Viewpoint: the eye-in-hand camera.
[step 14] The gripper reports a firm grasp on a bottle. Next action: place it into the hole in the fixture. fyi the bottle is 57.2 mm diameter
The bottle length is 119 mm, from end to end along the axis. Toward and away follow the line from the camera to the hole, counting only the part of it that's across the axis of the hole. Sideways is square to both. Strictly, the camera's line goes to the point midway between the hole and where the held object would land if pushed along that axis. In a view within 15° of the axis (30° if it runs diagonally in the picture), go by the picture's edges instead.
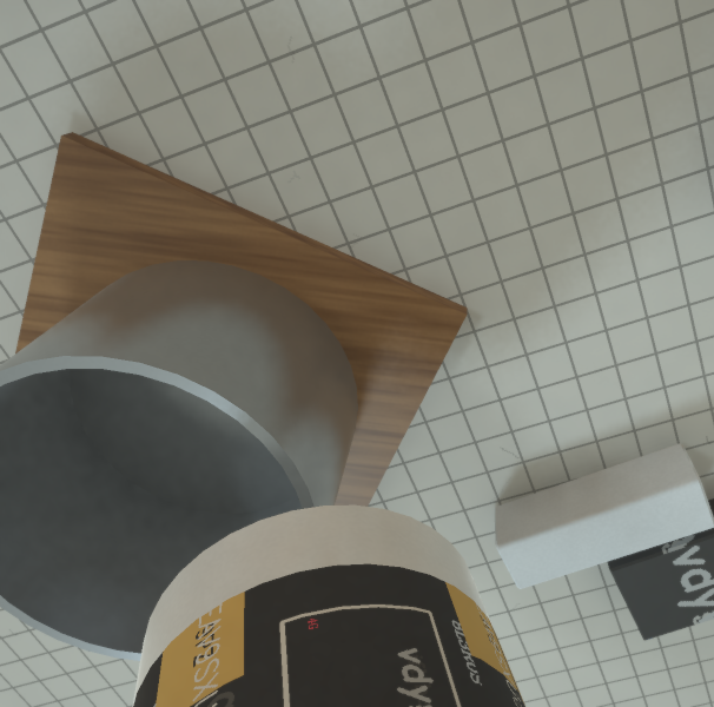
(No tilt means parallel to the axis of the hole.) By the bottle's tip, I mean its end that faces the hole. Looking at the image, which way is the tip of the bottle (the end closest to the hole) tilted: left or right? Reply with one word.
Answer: left
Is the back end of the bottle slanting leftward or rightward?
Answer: It slants rightward.
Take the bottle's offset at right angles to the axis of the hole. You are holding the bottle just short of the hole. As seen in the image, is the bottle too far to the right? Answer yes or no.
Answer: Yes
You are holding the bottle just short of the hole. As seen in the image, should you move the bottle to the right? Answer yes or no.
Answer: No
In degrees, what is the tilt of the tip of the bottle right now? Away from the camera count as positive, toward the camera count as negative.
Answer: +8°
